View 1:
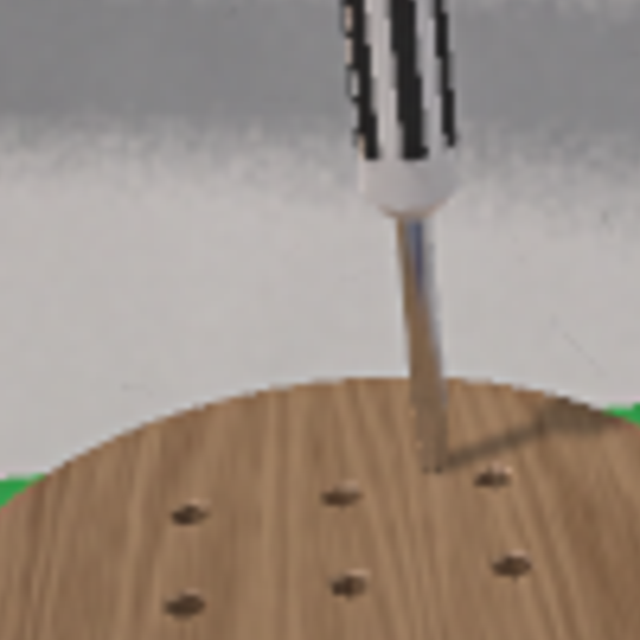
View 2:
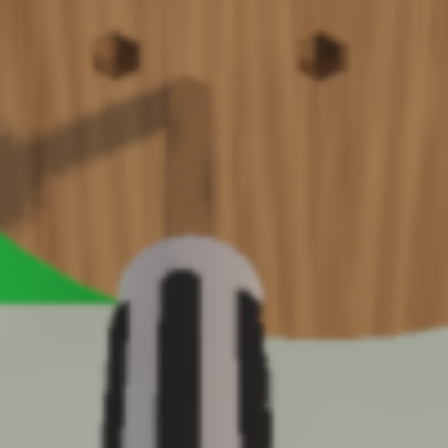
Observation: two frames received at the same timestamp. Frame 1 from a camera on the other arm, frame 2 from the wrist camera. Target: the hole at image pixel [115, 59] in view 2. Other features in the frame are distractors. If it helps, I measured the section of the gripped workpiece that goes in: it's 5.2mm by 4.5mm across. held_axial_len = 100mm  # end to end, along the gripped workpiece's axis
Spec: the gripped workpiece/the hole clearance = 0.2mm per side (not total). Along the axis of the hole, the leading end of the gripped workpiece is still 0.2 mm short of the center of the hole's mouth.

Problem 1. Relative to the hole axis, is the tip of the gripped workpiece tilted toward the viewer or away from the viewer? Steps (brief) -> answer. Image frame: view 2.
Tip at (191, 97)
50 mm back along its center line: (189, 342)
If it were straight, that would be at (192, 322)
The difference has a component of 20.7 px away from the viewer
At about 10.21 px/mm, that's 20.7 / 10.21 = 2.0 mm
Its back end leans asin(2.0 / 50) = 2° that way, so its tip points toward the viewer
Final answer: Toward
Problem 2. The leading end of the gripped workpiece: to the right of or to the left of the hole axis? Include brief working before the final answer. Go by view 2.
Tip at (191, 97), hole at (115, 59)
Gap along the axis ≈ 0.2 mm
Pushed straight in, it lands at (191, 96)
Its miss has a component of 77.4 px to the right
Scale that way ≈ 9.46 px/mm
Offset = 77.4 / 9.46 = 8.2 mm
Final answer: Right
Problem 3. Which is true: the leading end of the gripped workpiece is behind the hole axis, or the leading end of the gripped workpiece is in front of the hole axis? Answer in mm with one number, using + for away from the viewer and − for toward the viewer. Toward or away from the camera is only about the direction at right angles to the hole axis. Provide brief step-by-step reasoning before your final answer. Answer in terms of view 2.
View 2: tip at (191, 97), hole at (115, 59)
View 1: tip at (435, 466), hole at (493, 476)
Let g be the gap along the axis, d the offset away from view 2's camera, and s the offset to the right in view 2
s ≈ 8.2 mm
In view 2 it looks 3.3 mm out along the axis: 0.37 g + 0.93 d - 0.04 s = 3.3
In view 1 it looks 2.1 mm out along the axis: 0.85 g + 0.52 d - 0.02 s = 2.1
Solving: g = 0.4 mm, d = 3.8 mm
Final answer: 3.8
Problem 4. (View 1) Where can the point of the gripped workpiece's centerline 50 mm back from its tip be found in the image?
(405, 140)
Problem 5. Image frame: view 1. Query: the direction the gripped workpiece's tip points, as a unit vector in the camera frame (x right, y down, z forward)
[0.08, 0.94, 0.34]
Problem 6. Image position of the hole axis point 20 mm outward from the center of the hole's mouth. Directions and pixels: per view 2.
(108, 135)
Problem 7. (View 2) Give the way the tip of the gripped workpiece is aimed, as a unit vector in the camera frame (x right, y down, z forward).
[-0.01, -0.30, 0.95]
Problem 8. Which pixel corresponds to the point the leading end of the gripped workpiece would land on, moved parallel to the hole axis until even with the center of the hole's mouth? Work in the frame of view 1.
(435, 467)
